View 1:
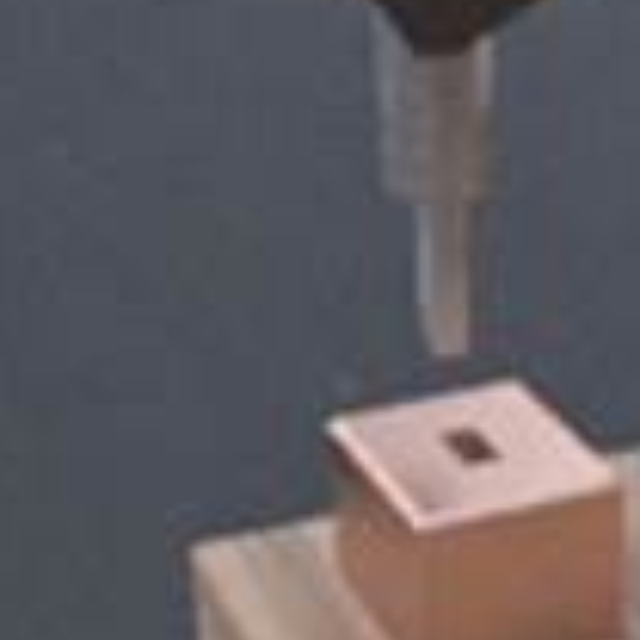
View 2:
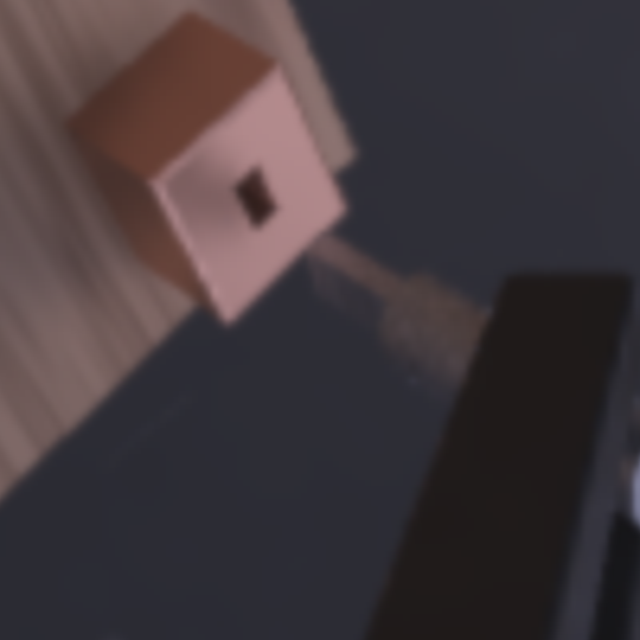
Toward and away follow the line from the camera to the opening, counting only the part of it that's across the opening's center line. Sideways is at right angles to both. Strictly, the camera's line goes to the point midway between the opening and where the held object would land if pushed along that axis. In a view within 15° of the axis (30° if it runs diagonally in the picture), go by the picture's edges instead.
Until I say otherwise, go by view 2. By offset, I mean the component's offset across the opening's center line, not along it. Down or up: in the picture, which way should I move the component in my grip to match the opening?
up
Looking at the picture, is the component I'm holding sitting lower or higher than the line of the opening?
lower
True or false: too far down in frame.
True
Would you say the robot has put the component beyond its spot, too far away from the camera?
Yes
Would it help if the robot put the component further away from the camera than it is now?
No
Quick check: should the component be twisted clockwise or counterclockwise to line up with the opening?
counterclockwise
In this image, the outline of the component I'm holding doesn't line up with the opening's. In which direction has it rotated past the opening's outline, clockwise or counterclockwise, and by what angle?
Clockwise, 10.3°.
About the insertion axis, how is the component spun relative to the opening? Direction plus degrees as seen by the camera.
CW 10.3°
